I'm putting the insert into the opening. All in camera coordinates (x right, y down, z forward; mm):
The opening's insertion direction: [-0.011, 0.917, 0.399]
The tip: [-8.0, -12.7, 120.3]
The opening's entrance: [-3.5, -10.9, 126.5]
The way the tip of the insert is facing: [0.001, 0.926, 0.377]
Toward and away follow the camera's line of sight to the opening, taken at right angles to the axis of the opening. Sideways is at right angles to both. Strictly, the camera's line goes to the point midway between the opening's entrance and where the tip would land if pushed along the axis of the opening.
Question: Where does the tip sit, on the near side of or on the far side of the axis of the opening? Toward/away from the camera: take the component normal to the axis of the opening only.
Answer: Near side
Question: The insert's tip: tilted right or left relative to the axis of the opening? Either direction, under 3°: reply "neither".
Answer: neither
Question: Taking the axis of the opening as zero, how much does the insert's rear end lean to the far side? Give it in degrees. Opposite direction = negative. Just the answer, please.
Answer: 1
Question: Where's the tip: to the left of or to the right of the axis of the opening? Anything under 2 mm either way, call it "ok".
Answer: Left
